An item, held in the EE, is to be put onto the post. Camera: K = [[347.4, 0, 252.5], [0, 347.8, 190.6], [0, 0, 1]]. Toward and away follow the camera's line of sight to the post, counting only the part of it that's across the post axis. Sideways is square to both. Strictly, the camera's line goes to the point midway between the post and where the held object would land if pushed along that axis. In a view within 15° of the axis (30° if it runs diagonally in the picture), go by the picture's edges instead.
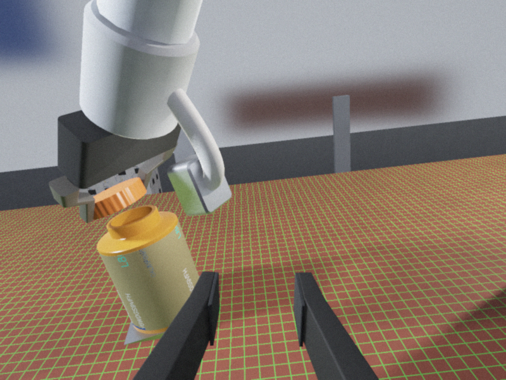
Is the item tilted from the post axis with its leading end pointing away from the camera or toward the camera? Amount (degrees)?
Toward, 5°
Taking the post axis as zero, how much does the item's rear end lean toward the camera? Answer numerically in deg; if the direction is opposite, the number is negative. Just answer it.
-5
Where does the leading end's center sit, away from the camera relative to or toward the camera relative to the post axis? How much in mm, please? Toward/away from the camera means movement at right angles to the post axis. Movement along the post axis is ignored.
Can't tell exactly from this view: probably between 9.0 mm toward and 4.0 mm away. A closer look or another angle would help.
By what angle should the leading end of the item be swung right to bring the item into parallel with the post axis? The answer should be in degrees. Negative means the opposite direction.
-6
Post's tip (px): x=131, y=215
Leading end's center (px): x=119, y=204
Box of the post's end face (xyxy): [107, 205, 155, 228]
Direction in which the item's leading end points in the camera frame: [0.38, 0.88, 0.30]
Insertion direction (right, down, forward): [0.25, 0.91, 0.34]
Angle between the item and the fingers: 51°
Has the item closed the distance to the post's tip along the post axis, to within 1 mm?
No
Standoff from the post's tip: 14.7 mm
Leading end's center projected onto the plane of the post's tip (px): x=125, y=219
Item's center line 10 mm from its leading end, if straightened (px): x=114, y=194
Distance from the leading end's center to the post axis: 6.4 mm
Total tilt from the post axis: 8°
